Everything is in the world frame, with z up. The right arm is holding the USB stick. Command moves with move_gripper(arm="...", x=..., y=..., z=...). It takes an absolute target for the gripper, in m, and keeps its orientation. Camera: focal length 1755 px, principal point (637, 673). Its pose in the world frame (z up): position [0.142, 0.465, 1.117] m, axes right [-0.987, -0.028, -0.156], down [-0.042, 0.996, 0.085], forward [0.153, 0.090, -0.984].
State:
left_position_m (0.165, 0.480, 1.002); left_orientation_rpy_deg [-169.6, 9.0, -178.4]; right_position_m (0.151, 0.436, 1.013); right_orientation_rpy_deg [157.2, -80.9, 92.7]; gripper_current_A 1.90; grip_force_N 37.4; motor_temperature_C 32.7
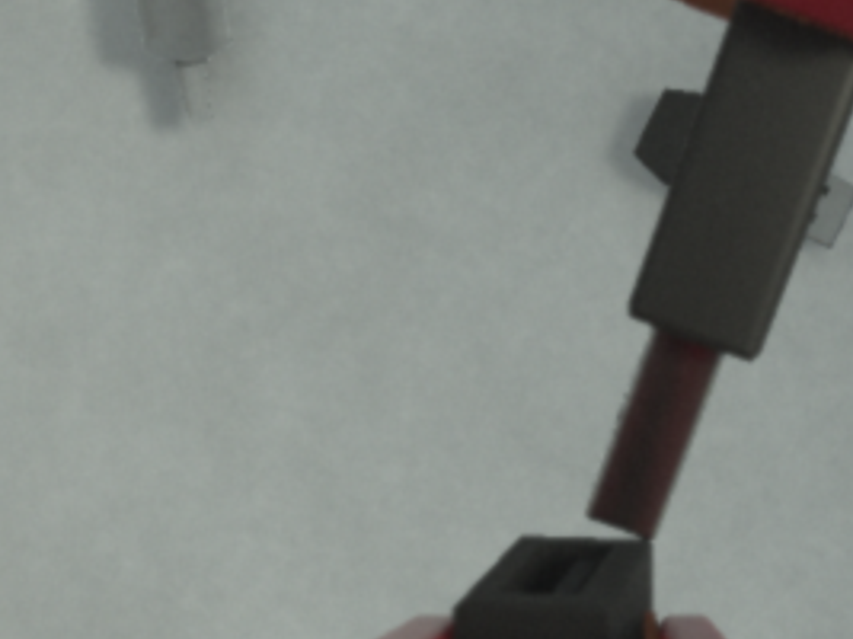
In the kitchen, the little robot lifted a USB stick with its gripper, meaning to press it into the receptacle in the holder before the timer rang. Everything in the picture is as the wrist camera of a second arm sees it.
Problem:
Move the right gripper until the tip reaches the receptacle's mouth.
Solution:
move_gripper(arm="right", x=0.155, y=0.440, z=1.013)

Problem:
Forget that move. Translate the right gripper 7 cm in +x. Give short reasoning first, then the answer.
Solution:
Now at (0.151, 0.436, 1.013)
Move by (0.070, 0.000, 0.000)
x: 0.151 + 0.070 = 0.221
y: 0.436 + 0.000 = 0.436
z: 1.013 + 0.000 = 1.013
Final answer: move_gripper(arm="right", x=0.221, y=0.436, z=1.013)
